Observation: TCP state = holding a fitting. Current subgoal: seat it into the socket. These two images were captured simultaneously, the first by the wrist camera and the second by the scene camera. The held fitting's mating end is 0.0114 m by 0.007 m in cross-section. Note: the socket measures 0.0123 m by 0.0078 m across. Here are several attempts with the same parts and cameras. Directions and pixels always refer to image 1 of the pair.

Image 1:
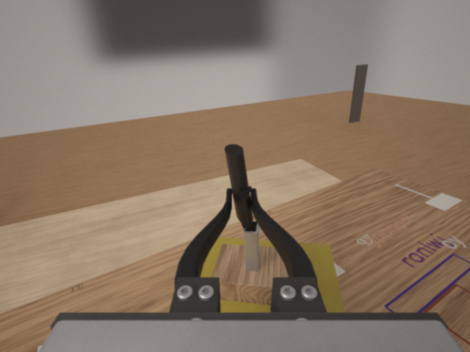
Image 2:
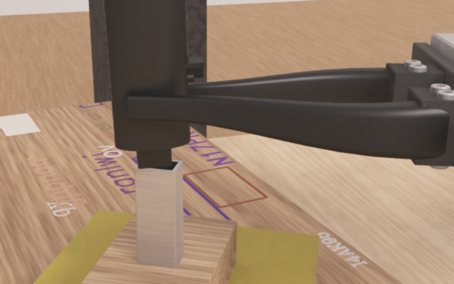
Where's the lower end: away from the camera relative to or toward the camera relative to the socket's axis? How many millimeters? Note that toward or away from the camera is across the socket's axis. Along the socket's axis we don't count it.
Away, 0.8 mm

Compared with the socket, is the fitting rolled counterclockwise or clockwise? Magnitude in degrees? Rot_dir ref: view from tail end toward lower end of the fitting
Counterclockwise, 23.1 degrees

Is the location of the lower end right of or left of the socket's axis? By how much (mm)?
Left, 4.2 mm

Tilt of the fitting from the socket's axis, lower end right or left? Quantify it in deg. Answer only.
Right, 5.1 degrees

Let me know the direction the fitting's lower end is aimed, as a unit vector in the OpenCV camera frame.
[0.15, 0.90, 0.42]

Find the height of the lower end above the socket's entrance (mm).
2.2 mm

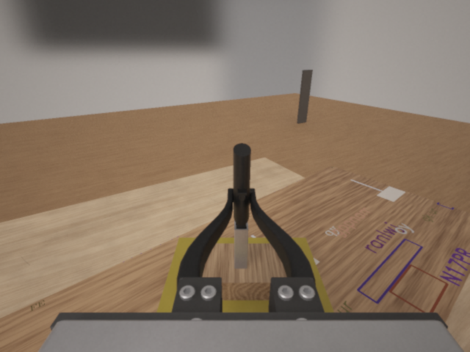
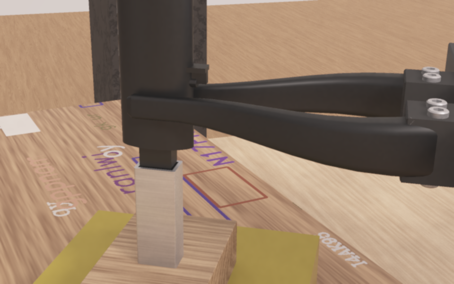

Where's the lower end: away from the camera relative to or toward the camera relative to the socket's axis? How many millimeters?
0.0 mm

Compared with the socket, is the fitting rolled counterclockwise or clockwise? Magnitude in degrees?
0.0 degrees

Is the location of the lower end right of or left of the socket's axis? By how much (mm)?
0.0 mm

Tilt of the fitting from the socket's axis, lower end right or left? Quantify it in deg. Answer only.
0.0 degrees

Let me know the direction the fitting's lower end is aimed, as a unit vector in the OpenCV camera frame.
[0.00, 0.90, 0.44]

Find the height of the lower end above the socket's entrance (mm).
0.2 mm

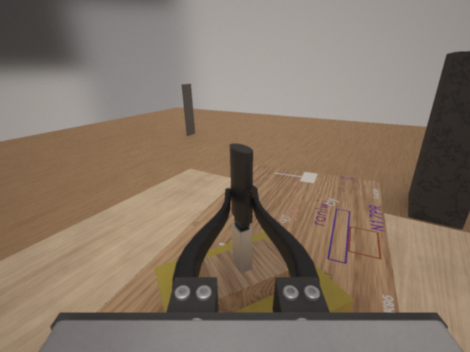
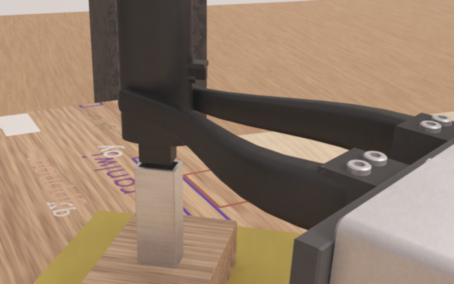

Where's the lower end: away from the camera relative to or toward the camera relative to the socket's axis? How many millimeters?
Away, 0.2 mm

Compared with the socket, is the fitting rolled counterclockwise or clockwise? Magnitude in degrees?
0.0 degrees

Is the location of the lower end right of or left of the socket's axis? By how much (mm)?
0.0 mm

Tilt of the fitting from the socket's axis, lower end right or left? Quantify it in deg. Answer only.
Left, 0.1 degrees

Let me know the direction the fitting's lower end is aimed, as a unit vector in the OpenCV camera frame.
[0.02, 0.92, 0.39]

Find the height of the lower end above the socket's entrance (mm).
1.4 mm

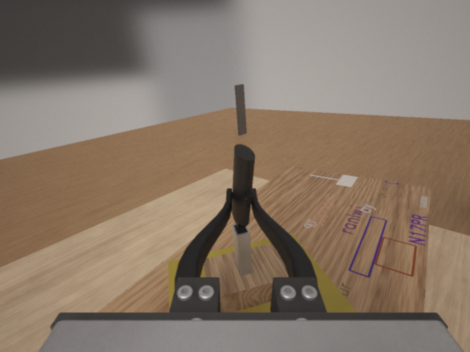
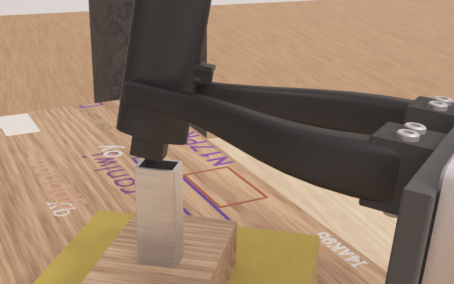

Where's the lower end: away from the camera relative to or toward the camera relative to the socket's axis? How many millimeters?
Away, 3.9 mm

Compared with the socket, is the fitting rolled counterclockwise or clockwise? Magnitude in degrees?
Counterclockwise, 1.5 degrees

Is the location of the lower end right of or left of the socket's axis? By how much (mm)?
Left, 0.4 mm

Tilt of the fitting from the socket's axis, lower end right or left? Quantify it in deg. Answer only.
Left, 6.6 degrees

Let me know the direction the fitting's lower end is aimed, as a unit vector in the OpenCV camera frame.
[-0.04, 0.86, 0.50]

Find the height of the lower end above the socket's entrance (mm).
2.6 mm

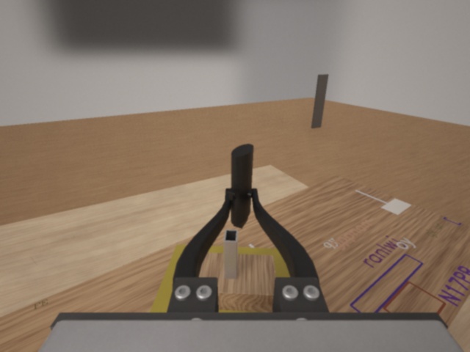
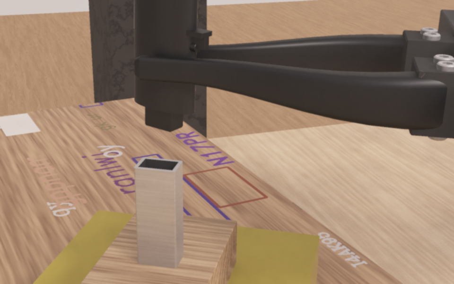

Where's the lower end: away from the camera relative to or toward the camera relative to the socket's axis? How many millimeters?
Toward, 0.3 mm

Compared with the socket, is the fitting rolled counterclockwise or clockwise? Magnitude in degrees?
Clockwise, 21.5 degrees

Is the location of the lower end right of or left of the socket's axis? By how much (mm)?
Right, 7.4 mm

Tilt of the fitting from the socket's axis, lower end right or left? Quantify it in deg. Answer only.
Left, 0.7 degrees

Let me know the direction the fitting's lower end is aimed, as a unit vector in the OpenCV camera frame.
[-0.01, 0.89, 0.45]

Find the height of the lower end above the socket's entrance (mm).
11.5 mm
